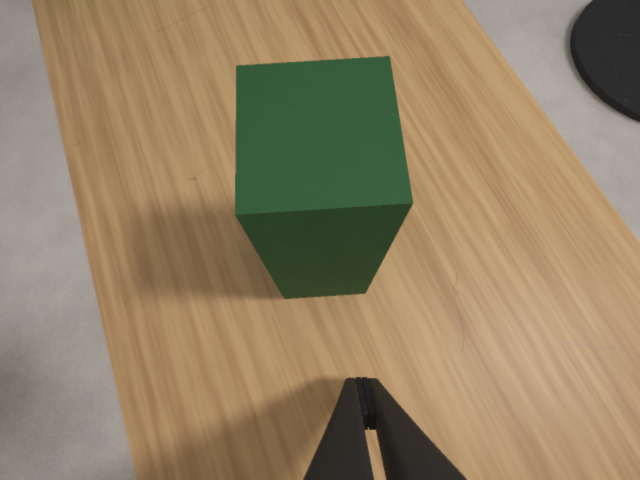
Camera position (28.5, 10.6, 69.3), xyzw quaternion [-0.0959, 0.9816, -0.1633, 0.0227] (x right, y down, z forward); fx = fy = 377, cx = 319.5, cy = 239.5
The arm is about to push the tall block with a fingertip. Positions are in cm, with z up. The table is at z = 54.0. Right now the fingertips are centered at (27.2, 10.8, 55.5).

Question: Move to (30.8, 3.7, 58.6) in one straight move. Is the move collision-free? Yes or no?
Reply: No

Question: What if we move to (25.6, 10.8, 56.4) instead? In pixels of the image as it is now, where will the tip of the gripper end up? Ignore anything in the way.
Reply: (412, 394)

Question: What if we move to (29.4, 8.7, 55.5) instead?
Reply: (311, 310)
